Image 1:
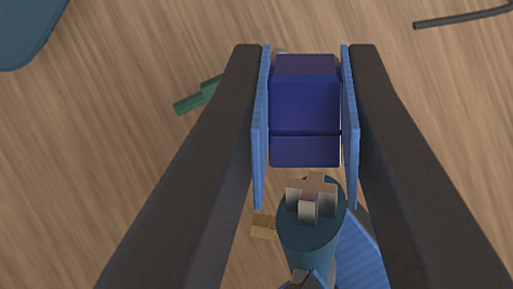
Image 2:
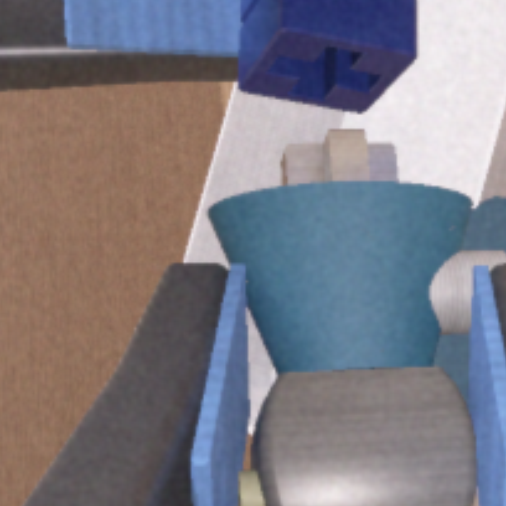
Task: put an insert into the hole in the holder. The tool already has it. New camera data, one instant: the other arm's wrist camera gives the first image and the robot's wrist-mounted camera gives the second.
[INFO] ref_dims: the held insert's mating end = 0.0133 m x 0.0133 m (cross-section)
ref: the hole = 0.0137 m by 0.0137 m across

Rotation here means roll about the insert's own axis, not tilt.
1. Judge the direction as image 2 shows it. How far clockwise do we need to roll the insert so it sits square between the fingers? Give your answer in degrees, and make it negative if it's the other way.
-10
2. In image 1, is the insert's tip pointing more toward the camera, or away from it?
Toward
